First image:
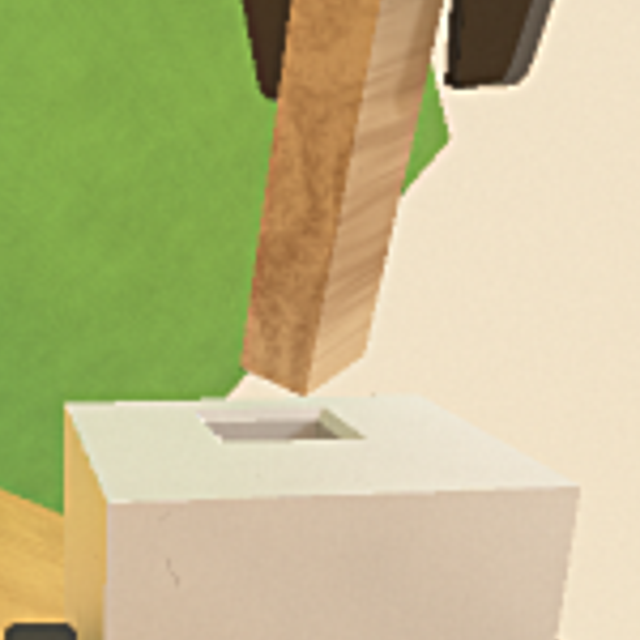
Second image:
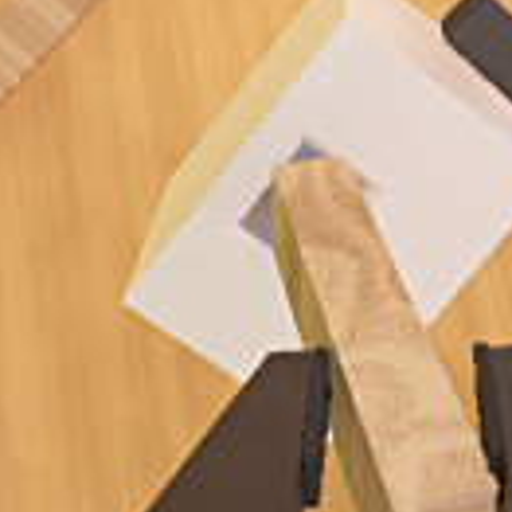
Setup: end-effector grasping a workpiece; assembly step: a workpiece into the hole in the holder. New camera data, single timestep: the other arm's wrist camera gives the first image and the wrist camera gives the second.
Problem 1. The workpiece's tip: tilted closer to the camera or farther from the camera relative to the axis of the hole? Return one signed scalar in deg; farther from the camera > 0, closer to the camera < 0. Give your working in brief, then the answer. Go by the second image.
Tip at [307, 204]
50 mm back along its center line: [413, 477]
If it were straight, that would be at [294, 396]
The difference has a component of 87.1 px farther from the camera
At about 9.34 px/mm, that's 87.1 / 9.34 = 9.3 mm
Its tail end leans asin(9.3 / 50) = 11° that way, so its tip points closer to the camera
=> -11
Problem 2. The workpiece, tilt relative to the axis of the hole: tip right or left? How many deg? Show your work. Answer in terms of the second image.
Tip at [307, 204]
50 mm back along its center line: [413, 477]
If it were straight, that would be at [294, 396]
The difference has a component of 126.7 px right
At about 10.4 px/mm, that's 126.7 / 10.4 = 12.2 mm
Its tail end leans asin(12.2 / 50) = 14° that way, so its tip points left
=> Left, 14°
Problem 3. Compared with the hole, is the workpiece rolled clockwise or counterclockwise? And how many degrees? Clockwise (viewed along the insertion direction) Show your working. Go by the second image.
Across its tip, its midline runs from [275, 208] to [339, 200]
Matched to the hole, that would run from [282, 190] to [332, 218]
So it's rolled about 39° counterclockwise
=> Counterclockwise, 39°
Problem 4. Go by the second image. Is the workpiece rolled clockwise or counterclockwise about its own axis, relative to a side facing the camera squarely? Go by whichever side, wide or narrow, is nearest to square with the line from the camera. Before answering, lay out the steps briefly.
Across its tip, its midline runs from [275, 208] to [339, 200]
Square to the camera, that would run from [277, 216] to [338, 192]
So it's rolled about 17° clockwise
=> Clockwise
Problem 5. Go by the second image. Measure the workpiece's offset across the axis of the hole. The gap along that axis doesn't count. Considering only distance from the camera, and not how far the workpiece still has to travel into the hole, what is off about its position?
It is too close to the camera
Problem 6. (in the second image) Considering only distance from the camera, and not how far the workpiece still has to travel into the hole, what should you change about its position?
Move it farther from the camera
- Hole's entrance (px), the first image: [275, 423]
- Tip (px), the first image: [302, 364]
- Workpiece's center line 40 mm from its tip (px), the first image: [359, 52]
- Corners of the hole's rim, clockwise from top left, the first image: [205, 412], [317, 409], [351, 435], [229, 438]
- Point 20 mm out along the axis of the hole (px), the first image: [286, 272]
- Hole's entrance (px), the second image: [302, 210]
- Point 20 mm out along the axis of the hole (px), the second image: [297, 269]
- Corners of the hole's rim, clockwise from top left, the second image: [303, 143], [368, 190], [300, 274], [235, 229]
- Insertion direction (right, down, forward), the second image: [-0.02, -0.24, 0.97]
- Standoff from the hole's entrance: 7.5 mm
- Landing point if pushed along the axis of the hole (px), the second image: [309, 184]
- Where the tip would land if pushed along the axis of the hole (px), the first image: [298, 419]
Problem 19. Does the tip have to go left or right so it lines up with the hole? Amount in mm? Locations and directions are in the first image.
Left, 2.8 mm
